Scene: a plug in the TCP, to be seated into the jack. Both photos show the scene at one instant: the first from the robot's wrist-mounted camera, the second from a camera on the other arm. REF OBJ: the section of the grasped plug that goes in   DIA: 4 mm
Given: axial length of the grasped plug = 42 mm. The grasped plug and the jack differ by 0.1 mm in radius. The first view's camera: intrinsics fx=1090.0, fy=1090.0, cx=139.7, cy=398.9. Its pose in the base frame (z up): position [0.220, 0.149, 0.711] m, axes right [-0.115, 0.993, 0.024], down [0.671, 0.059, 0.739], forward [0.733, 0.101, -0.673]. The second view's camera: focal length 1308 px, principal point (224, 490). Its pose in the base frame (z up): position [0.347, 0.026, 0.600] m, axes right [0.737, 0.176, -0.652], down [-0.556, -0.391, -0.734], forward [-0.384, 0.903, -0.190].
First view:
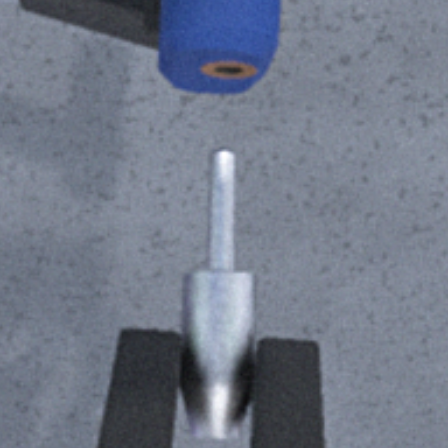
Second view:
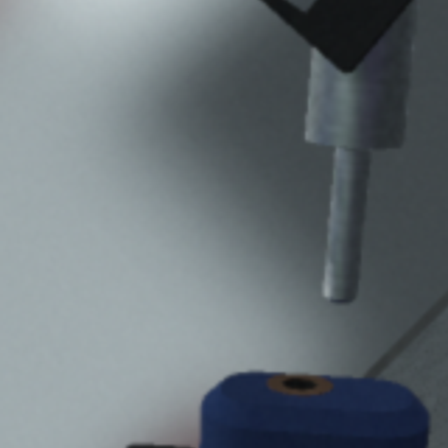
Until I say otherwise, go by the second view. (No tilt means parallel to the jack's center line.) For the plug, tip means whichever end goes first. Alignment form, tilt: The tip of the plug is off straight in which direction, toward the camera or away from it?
The tip is off straight by 2° toward the camera.
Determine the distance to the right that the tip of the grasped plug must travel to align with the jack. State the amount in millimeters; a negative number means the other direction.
-4.0
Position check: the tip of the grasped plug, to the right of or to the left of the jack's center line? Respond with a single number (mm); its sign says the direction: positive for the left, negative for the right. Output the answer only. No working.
-4.0
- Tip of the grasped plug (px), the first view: (223, 150)
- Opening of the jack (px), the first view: (229, 70)
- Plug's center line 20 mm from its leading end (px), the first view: (219, 288)
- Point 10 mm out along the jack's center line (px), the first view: (224, 141)
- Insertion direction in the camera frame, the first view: [0.06, -1.00, -0.02]
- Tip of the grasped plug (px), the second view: (339, 300)
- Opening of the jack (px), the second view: (299, 384)
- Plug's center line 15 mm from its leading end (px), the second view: (351, 169)
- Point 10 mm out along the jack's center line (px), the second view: (305, 303)
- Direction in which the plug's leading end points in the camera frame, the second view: [-0.06, 0.93, 0.37]
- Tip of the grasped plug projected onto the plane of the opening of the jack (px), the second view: (333, 386)
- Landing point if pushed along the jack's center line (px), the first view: (227, 78)
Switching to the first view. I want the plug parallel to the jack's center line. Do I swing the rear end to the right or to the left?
Left
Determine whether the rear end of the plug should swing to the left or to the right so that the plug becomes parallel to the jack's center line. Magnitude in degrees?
Left, 2 deg
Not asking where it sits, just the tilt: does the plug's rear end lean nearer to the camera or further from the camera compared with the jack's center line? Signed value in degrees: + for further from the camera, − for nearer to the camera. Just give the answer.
1
